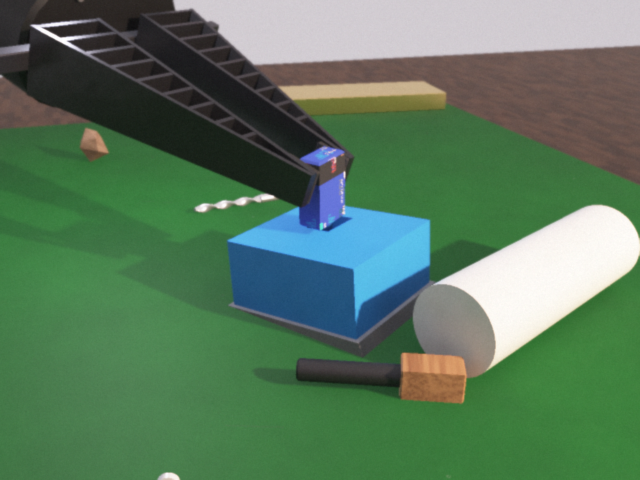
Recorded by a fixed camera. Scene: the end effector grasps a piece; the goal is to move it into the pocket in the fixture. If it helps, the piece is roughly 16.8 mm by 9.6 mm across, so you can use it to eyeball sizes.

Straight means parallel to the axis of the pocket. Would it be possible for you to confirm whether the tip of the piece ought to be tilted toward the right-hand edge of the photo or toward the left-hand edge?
It ought to be tilted toward the right-hand edge.

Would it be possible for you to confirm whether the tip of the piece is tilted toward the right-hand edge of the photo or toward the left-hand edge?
It is tilted toward the left-hand edge.

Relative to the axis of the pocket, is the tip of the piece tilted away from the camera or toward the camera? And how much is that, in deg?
6.3° away

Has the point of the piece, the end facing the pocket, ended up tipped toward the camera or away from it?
Away from it

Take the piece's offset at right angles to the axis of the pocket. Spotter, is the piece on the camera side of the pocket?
Yes

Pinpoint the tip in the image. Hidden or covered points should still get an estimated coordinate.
(322,220)

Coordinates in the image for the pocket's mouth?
(330,222)

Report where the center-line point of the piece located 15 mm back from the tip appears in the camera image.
(321,184)

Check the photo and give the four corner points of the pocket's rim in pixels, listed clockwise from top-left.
(306,227), (331,214), (353,218), (328,231)

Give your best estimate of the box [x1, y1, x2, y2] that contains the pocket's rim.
[306, 214, 353, 231]

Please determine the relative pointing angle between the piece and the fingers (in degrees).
71.9

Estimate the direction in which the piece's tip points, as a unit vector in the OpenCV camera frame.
[0.02, 0.89, 0.46]

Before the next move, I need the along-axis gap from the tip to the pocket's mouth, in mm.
2.6

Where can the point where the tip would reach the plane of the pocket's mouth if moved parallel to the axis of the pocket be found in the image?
(322,227)
